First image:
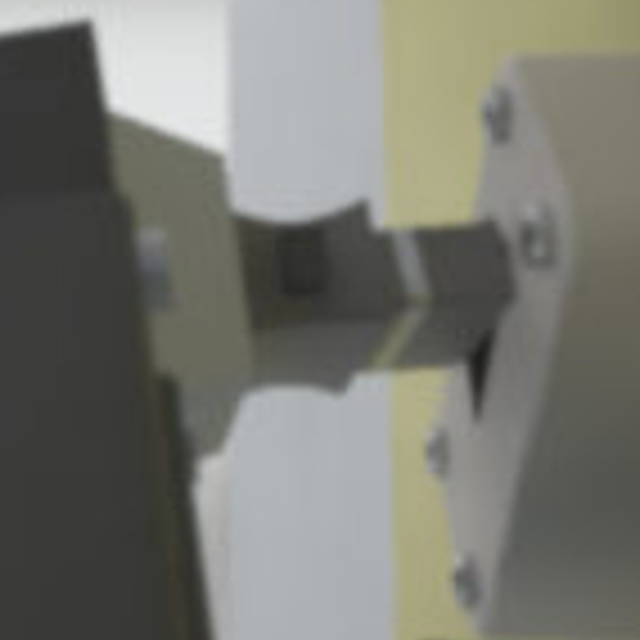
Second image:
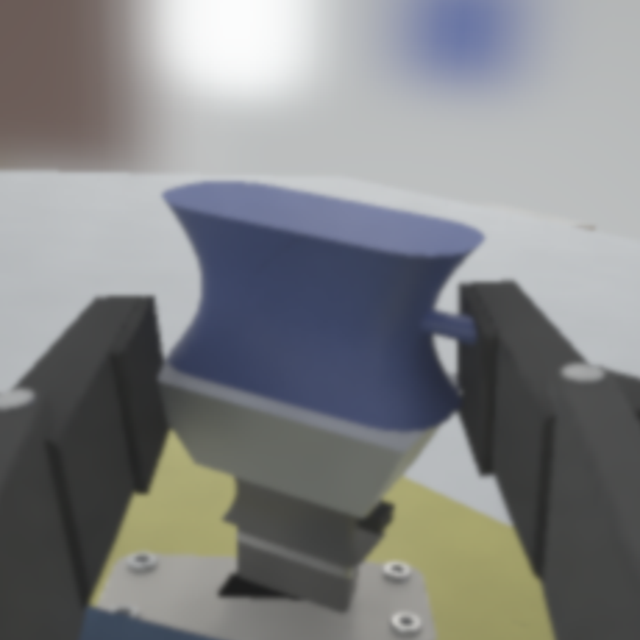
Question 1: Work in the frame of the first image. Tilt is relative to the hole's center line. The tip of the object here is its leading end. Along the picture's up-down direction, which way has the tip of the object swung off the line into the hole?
Upward
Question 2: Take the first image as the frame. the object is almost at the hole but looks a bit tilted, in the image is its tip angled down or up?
its tip is angled up.
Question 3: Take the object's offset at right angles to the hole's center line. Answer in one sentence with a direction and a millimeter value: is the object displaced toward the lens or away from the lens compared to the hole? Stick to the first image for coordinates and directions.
It is displaced 2 mm toward the lens.
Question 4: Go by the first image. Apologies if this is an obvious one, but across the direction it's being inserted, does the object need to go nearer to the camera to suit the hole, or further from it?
further
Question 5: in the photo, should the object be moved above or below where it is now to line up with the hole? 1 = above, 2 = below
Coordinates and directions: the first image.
2
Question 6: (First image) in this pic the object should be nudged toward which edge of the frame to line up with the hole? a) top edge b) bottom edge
b
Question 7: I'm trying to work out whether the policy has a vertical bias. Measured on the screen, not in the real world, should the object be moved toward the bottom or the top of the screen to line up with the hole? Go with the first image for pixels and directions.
Bottom
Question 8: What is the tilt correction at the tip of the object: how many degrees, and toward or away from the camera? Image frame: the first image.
4.1° toward the camera
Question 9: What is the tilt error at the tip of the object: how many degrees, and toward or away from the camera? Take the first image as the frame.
4.1° away from the camera
